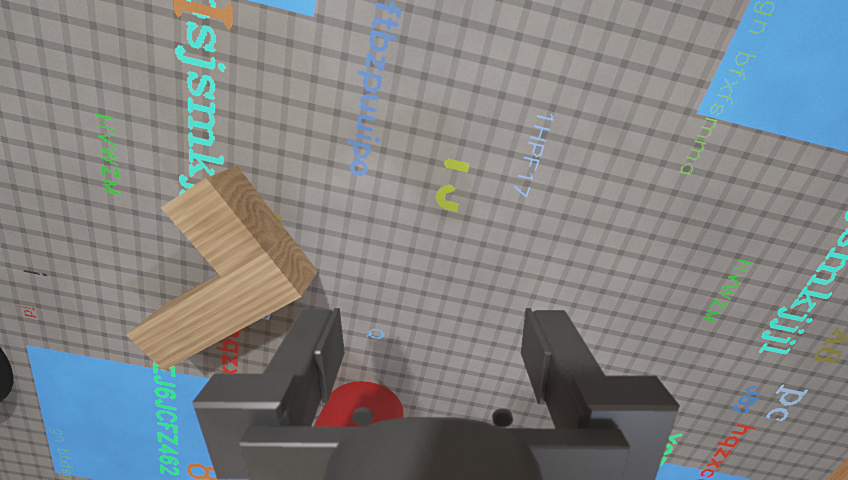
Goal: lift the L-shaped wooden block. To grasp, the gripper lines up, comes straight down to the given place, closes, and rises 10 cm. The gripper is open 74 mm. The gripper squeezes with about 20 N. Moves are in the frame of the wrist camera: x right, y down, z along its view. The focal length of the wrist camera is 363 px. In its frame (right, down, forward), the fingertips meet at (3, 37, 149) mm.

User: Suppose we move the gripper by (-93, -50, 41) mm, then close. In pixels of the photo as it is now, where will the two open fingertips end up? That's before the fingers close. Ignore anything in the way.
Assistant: (182, 216) and (322, 215)

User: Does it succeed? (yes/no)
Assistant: yes

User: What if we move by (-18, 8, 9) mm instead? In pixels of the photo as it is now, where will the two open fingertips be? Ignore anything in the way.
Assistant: (307, 344) and (476, 344)

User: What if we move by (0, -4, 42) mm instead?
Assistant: (360, 303) and (500, 303)
